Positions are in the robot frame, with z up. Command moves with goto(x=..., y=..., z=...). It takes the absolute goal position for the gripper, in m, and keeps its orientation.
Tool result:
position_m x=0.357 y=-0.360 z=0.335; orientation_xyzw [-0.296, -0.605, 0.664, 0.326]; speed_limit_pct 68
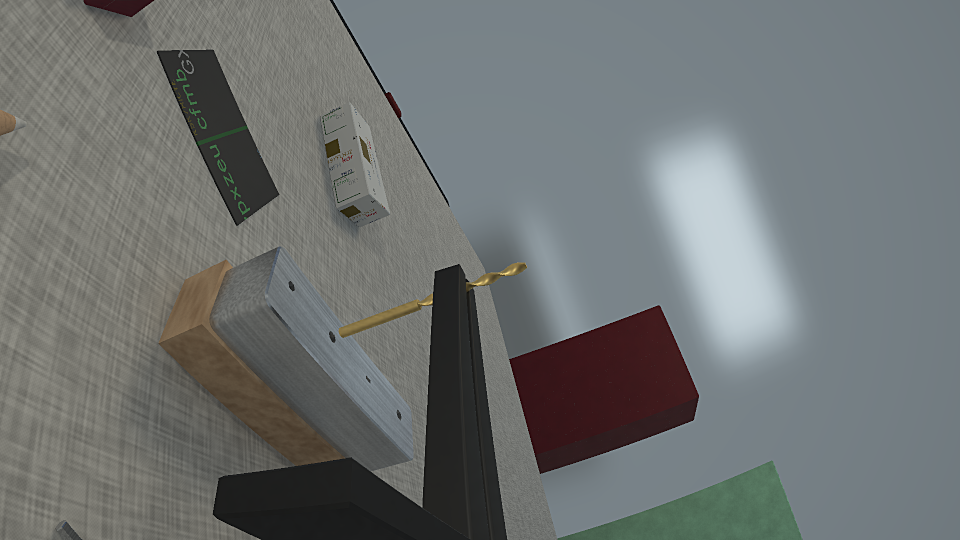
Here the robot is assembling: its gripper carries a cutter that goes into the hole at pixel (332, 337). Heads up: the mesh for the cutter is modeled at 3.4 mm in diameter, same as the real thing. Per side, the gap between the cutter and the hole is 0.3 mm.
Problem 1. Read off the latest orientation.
[-0.296, -0.605, 0.664, 0.326]

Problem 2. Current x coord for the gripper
0.357

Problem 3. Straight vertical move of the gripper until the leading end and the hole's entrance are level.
goto(x=0.357, y=-0.360, z=0.326)

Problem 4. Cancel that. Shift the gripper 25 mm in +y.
goto(x=0.357, y=-0.335, z=0.335)
